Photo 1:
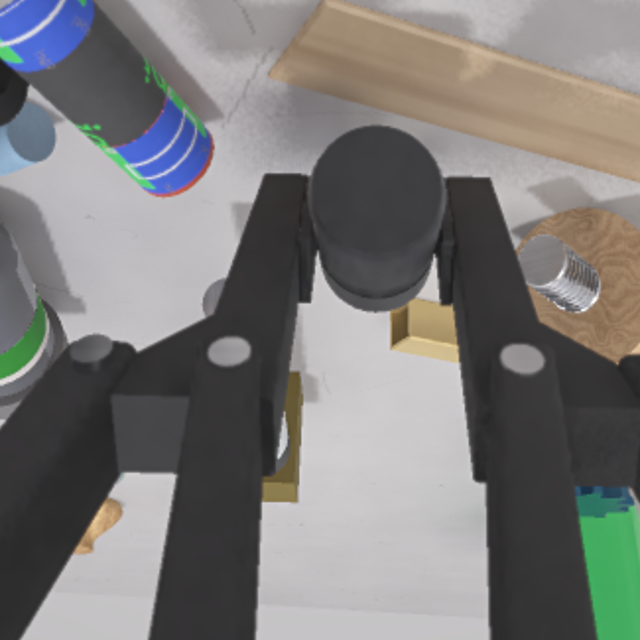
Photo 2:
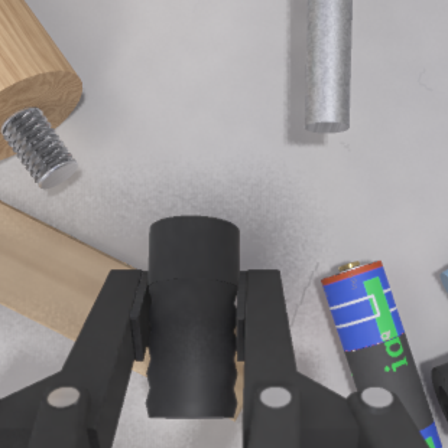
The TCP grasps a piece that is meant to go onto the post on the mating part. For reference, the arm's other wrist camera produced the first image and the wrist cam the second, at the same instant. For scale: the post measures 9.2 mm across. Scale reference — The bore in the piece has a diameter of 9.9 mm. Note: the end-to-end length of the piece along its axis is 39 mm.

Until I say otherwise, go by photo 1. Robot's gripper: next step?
Tilt the piece's tail end 3.0 degrees to the right and 11.2 degrees further from the camera, pivoting on its leading end. Shift the piece 26 mm to the left and 4 mm further from the camera. Then slide it straight on.
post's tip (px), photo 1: [227, 301]
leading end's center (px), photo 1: [376, 254]
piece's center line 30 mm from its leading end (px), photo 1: [376, 205]
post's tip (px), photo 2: [326, 127]
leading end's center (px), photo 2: [194, 229]
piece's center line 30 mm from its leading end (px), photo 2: [192, 374]
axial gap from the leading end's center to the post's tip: 21 mm
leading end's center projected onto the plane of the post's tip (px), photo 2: [196, 125]
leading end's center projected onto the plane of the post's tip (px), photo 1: [373, 303]
